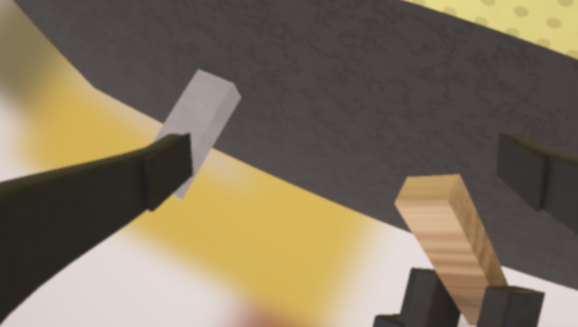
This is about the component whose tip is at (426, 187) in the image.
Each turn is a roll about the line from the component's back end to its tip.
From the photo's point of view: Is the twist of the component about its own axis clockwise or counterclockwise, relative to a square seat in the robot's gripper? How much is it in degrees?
11° counterclockwise
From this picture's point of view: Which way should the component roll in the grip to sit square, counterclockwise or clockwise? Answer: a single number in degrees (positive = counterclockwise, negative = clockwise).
-11
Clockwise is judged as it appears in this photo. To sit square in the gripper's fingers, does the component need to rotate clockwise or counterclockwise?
clockwise
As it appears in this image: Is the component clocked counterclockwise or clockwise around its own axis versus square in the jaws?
counterclockwise
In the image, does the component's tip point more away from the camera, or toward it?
toward
